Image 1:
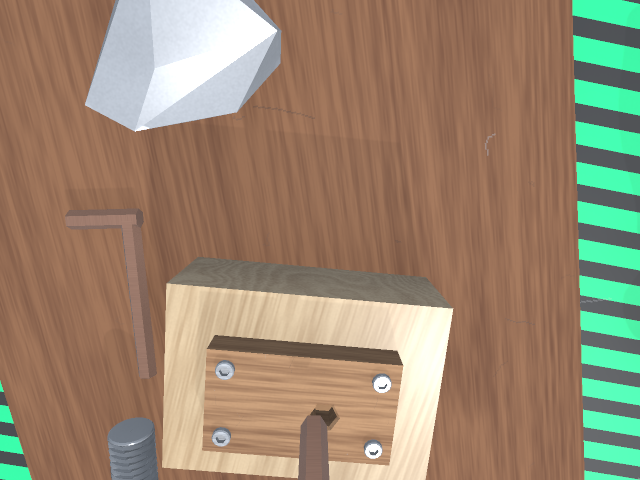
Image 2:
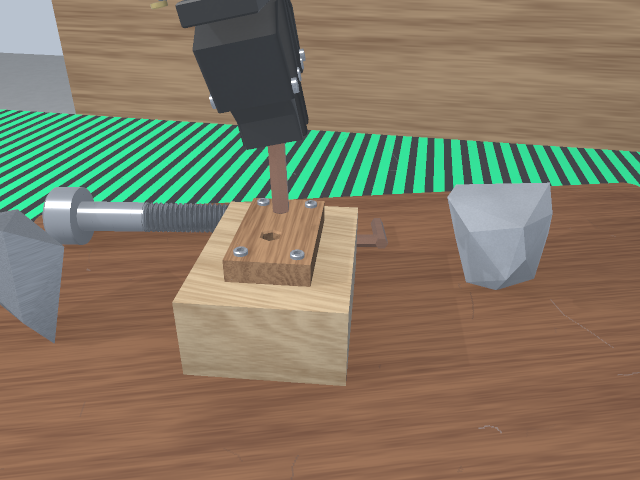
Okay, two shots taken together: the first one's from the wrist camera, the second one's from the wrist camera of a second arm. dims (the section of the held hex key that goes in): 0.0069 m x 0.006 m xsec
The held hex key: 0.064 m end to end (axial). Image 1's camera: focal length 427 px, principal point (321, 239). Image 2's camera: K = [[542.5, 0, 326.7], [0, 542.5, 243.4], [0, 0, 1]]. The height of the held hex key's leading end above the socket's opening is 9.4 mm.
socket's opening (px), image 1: (323, 416)
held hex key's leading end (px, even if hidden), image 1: (313, 424)
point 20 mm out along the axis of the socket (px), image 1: (324, 467)
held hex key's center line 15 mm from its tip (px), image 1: (313, 467)
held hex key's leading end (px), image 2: (281, 210)
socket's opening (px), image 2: (271, 235)
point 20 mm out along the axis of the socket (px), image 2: (269, 188)
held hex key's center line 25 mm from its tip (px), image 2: (276, 149)
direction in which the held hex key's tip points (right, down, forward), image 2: [0.02, 0.87, 0.50]
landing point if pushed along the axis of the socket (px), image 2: (281, 232)
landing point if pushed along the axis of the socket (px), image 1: (314, 404)

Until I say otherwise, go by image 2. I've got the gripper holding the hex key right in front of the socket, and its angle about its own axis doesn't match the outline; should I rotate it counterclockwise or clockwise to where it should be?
Rotate it 5° clockwise.

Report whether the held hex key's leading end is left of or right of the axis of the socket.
right

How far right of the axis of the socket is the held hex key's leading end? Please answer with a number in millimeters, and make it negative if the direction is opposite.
4.2

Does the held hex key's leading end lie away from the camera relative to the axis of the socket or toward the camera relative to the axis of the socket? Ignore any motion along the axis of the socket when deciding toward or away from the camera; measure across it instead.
away

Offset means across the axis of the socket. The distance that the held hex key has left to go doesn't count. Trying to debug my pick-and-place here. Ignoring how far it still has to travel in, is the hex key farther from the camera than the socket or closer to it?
Farther

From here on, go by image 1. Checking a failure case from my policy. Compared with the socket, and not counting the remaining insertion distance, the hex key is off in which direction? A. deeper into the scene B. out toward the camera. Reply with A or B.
B

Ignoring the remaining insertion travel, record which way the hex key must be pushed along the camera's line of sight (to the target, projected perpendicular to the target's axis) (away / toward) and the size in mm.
Away, 4.0 mm

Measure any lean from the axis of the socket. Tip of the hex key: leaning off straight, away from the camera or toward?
Toward

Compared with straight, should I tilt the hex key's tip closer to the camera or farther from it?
Farther from the camera.
